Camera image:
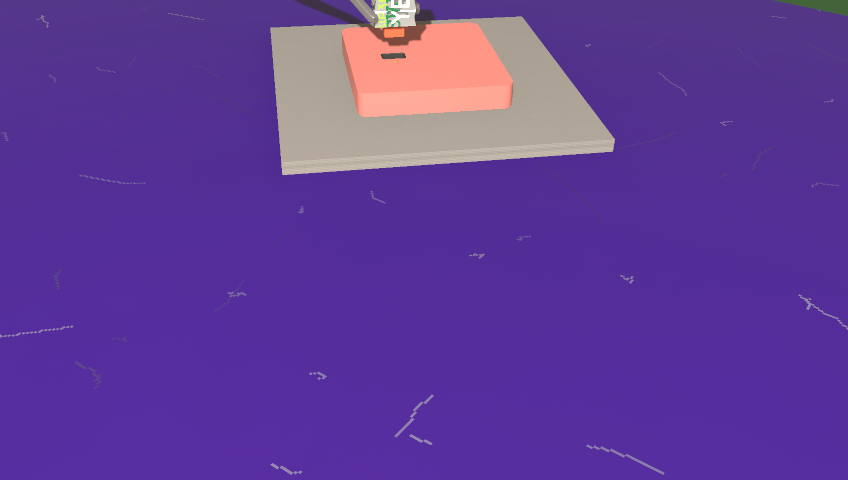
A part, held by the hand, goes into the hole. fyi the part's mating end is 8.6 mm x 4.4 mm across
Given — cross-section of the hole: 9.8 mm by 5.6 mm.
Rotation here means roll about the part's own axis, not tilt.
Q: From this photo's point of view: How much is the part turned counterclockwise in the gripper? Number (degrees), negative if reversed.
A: -24
